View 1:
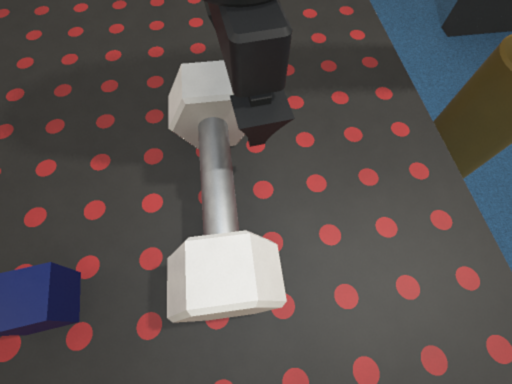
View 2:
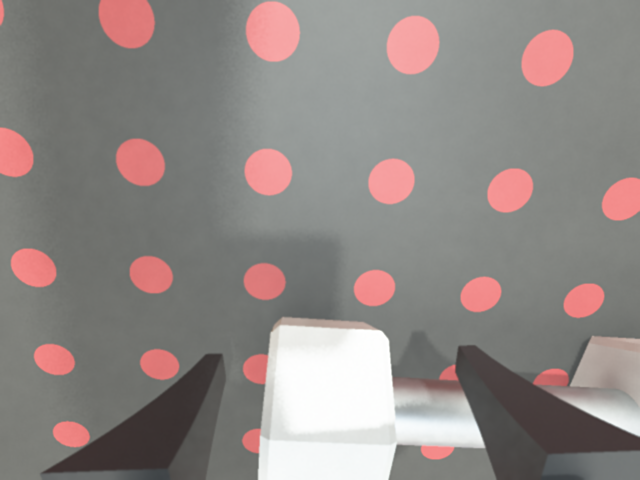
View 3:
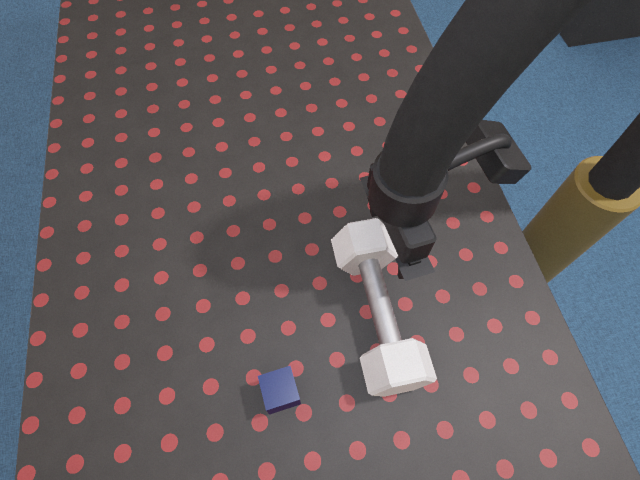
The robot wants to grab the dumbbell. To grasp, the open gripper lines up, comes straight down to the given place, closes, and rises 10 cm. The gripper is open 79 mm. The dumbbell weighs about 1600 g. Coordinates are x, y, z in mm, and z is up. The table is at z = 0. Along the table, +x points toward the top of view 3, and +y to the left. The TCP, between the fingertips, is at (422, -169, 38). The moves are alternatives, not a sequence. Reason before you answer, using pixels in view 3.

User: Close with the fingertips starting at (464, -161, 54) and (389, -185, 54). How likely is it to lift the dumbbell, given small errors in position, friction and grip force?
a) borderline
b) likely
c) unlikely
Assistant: Open fingertips: (380, 205) and (407, 264)
Their height above the table: 54 mm
Way in: clear.
Between the pads: nothing. They close 2 mm to the side of it.
Answer: c

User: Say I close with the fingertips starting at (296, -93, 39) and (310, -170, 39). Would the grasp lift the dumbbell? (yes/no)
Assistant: Open fingertips: (323, 351) and (397, 338)
Their height above the table: 39 mm
Way in: a finger hits the dumbbell at (412, 338).
Answer: no

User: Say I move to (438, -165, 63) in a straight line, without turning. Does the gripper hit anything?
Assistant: Path of the gripper's tip: (388, 243) to (387, 220)
Height above the table: 38 mm to 63 mm
Nothing is in the way.
Answer: No.
